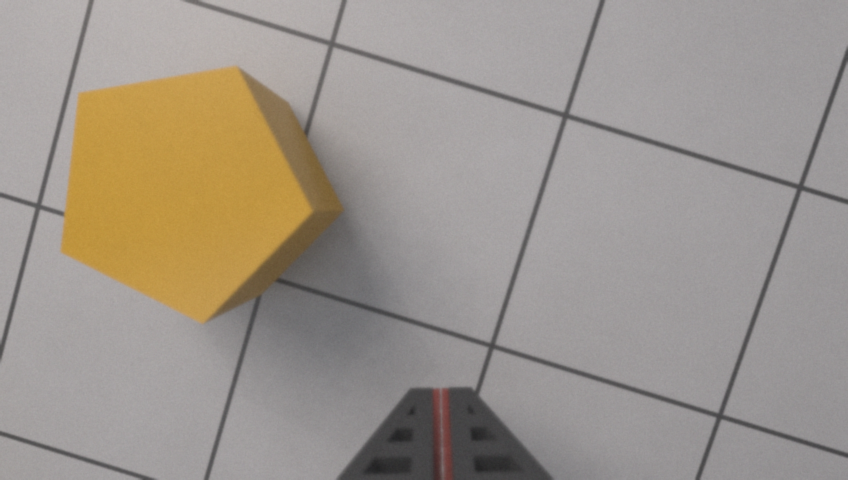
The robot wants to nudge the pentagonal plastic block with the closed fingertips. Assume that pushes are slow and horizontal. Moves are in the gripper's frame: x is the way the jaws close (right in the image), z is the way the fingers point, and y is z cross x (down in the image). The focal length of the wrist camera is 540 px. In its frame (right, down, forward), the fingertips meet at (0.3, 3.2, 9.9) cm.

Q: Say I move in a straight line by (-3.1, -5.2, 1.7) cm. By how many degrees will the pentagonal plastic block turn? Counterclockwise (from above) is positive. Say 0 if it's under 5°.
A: 40

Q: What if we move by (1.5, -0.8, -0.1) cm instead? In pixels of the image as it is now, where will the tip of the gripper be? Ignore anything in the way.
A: (524, 381)

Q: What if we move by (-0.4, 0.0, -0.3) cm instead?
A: (421, 428)
